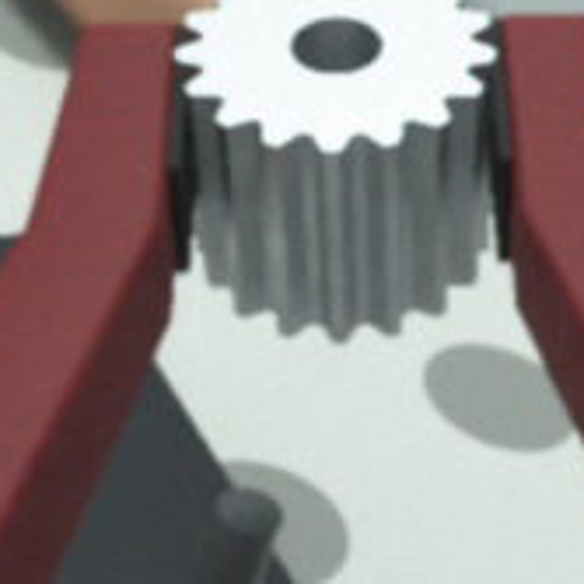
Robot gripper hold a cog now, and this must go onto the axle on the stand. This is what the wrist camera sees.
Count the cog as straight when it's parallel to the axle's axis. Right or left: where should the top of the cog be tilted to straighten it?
right

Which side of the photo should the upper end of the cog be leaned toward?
The right.

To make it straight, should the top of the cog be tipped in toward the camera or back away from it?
It should be tipped 13 degrees back away from the camera.

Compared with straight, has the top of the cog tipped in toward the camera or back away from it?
It has tipped 13 degrees in toward the camera.

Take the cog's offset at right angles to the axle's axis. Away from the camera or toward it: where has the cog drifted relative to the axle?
Away from it

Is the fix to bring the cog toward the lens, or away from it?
Toward the lens, 2.4 mm.
